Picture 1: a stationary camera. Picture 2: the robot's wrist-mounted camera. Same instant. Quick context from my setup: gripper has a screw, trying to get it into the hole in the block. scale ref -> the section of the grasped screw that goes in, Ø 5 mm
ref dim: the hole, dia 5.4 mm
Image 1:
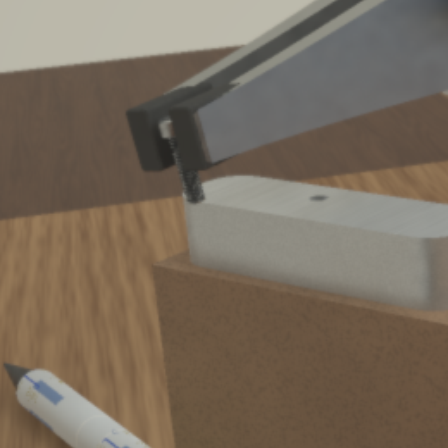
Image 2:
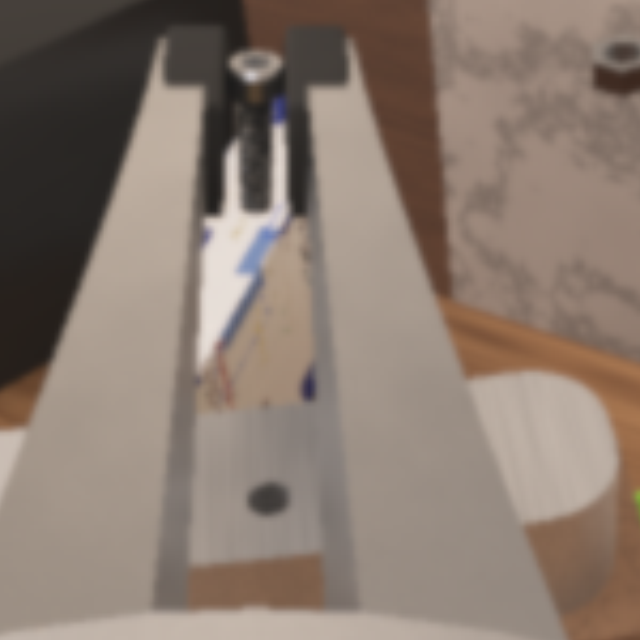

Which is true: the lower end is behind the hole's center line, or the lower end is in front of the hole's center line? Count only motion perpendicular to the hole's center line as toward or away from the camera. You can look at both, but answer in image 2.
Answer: behind
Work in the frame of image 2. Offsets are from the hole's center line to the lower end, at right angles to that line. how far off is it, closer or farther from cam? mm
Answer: farther, 43.7 mm
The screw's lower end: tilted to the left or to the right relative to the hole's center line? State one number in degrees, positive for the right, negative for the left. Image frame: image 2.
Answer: -8
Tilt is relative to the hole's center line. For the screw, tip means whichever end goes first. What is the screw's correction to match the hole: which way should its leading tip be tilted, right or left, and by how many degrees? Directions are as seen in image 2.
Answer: Right, 8 degrees
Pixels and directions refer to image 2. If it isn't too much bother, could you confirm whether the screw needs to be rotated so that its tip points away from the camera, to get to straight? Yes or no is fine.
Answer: Yes
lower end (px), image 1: [196, 201]
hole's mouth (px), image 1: [318, 198]
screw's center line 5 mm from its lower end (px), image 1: [191, 182]
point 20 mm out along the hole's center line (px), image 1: [311, 126]
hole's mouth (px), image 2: [269, 498]
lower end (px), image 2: [256, 206]
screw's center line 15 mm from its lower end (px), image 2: [256, 110]
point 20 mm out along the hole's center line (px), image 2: [246, 378]
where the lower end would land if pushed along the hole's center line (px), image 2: [266, 271]
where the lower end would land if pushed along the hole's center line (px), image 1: [201, 245]
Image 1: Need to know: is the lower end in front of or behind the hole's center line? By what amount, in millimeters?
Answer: 30.8 mm in front
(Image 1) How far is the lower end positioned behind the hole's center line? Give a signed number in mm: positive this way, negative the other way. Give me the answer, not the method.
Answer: -30.8
